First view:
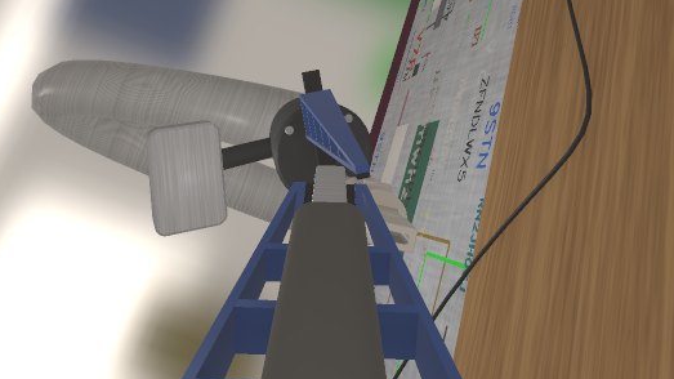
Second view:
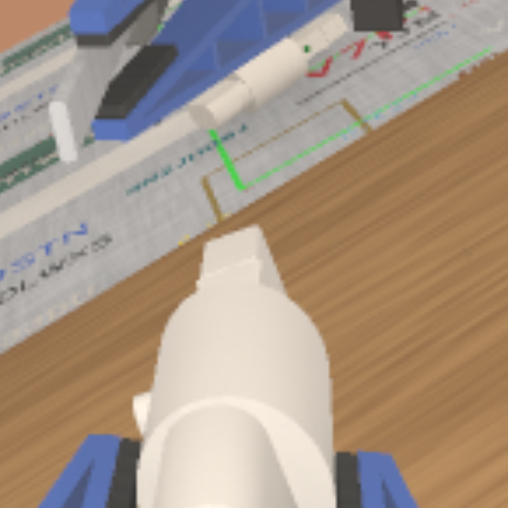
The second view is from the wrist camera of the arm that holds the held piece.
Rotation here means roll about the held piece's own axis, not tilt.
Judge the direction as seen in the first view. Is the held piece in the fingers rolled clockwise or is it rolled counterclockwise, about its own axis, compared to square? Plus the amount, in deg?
clockwise, 24 degrees

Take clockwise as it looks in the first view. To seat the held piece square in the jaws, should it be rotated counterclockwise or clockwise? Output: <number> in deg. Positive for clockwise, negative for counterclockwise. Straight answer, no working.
-24

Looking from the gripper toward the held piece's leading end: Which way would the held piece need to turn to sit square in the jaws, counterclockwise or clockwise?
clockwise

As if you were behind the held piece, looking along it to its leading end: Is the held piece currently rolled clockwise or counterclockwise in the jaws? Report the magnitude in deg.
counterclockwise, 24 degrees
